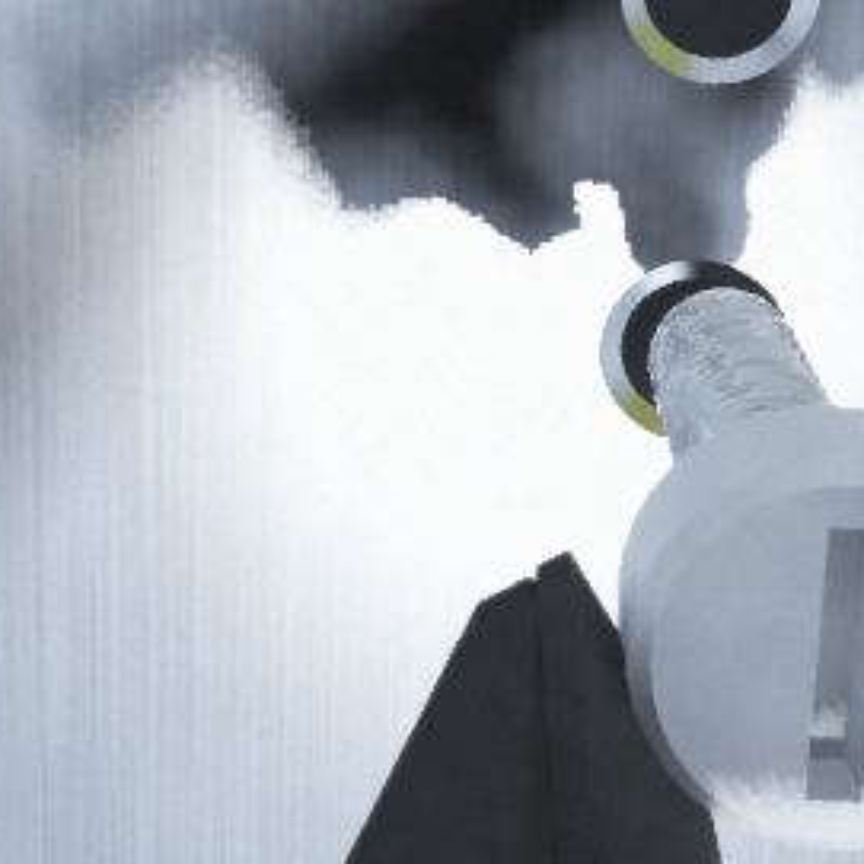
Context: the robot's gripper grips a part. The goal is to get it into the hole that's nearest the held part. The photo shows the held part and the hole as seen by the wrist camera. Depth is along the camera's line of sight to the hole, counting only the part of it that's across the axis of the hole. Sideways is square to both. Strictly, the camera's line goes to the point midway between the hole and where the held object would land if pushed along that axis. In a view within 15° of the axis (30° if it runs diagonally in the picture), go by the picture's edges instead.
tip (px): (722, 356)
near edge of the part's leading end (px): (696, 292)
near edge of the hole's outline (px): (669, 286)
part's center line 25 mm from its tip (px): (766, 468)
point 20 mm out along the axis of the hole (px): (723, 427)
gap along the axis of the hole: 19.8 mm
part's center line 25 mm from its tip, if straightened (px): (768, 469)
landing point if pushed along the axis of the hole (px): (694, 289)
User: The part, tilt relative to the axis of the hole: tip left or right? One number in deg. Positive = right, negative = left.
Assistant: 0
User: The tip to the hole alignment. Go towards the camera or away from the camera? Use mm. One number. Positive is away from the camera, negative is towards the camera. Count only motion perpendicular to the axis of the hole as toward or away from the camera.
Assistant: 5.5
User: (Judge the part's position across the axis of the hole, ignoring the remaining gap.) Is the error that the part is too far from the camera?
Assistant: No
